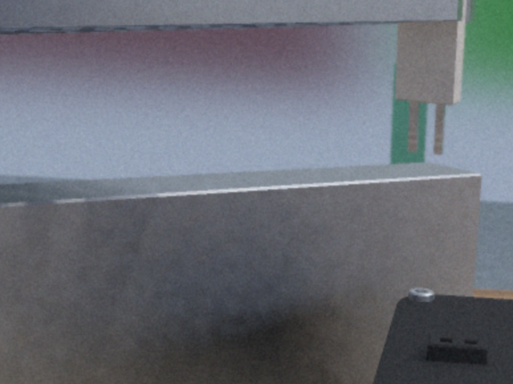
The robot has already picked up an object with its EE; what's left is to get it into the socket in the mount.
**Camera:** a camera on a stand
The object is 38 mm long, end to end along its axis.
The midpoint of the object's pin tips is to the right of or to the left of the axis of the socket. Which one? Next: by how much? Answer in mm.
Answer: Left, 8.8 mm

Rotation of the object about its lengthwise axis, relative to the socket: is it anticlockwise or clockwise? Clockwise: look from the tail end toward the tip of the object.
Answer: Clockwise

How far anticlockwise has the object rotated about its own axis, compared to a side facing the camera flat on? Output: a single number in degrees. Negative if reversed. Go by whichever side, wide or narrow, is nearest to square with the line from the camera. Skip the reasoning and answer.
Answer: -14

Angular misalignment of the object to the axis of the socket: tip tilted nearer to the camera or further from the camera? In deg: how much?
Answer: Further, 3°

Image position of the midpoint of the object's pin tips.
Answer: [425, 152]

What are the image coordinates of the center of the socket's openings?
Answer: [458, 340]

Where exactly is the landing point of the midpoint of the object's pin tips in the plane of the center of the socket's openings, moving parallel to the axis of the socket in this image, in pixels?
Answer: [415, 338]
